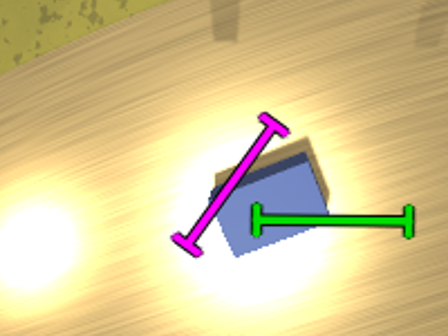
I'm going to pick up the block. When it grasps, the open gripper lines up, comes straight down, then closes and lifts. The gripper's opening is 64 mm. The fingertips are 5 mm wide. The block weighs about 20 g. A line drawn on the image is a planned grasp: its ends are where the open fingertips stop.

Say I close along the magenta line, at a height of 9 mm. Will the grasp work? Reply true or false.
false
